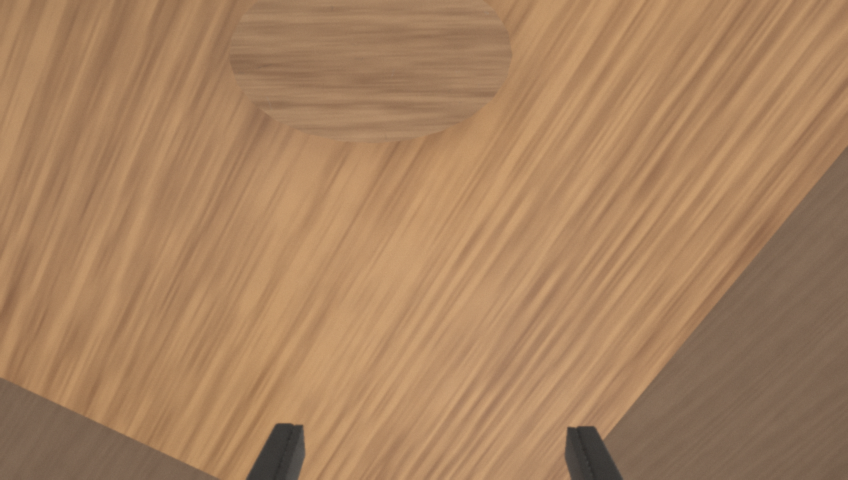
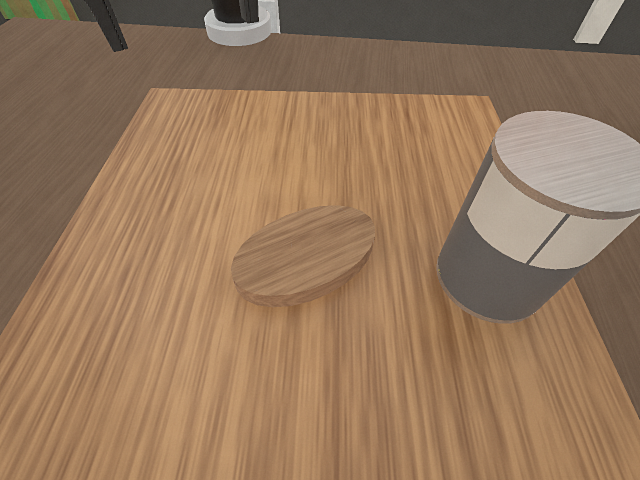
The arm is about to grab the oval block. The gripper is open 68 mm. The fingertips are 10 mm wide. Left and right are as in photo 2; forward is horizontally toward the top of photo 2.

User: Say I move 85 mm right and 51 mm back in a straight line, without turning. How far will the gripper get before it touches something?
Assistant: All the way
